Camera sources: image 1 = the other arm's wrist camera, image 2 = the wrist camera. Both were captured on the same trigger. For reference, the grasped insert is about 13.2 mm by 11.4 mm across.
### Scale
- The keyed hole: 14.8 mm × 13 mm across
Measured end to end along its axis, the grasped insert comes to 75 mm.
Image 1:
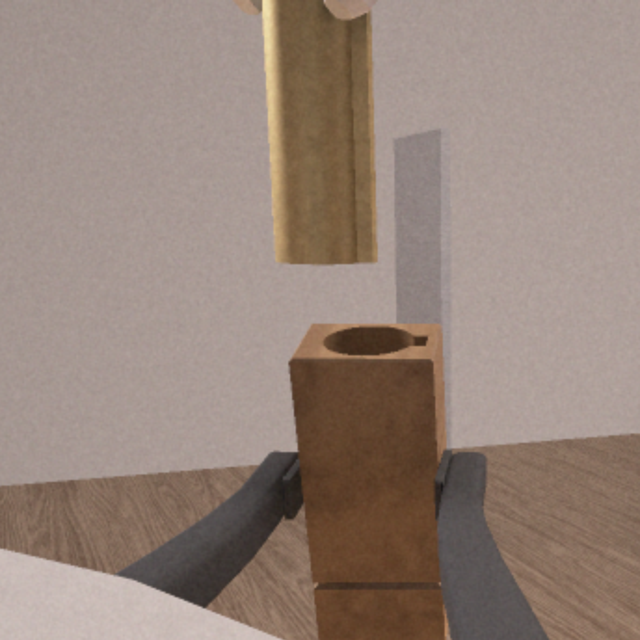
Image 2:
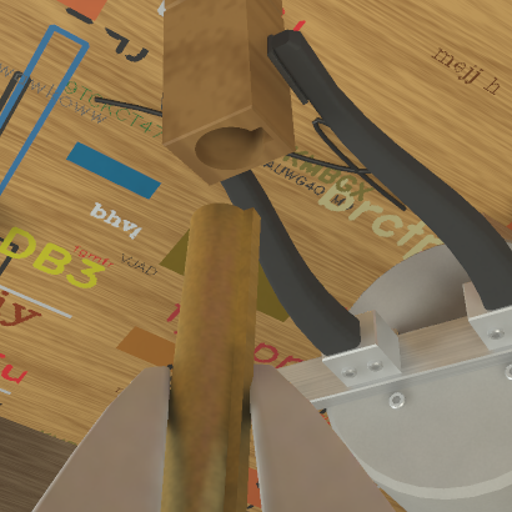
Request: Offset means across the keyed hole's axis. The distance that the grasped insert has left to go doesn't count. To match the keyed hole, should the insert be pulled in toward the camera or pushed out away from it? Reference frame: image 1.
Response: Pushed out

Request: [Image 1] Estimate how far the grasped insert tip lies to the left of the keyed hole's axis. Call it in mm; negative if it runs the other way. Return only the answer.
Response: 5.8

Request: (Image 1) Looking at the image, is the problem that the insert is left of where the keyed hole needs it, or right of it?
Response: It's left of it.

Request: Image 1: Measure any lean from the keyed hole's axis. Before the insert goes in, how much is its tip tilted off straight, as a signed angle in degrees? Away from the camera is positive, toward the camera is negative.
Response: -10.5°

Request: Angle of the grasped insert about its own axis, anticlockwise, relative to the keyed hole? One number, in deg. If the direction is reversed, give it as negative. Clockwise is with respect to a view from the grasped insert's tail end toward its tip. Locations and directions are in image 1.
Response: -3.8

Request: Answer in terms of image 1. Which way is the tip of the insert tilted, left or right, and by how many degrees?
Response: Left, 2.6 degrees
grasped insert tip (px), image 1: (319, 261)
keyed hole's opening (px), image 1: (369, 340)
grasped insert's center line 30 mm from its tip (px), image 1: (309, 19)
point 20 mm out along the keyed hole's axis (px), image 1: (358, 198)
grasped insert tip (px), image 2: (221, 224)
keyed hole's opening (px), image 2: (229, 149)
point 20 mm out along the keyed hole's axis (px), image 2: (233, 238)
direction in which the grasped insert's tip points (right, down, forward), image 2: [0.06, -0.72, 0.69]
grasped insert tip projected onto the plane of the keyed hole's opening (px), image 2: (219, 170)
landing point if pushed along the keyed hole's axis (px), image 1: (327, 350)
